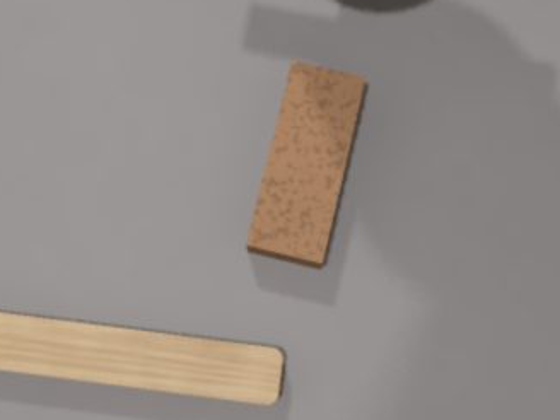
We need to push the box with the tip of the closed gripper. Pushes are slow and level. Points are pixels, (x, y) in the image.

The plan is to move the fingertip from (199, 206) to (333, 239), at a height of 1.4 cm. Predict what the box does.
It slides, and turns counterclockwise by about 45° (seen from above).
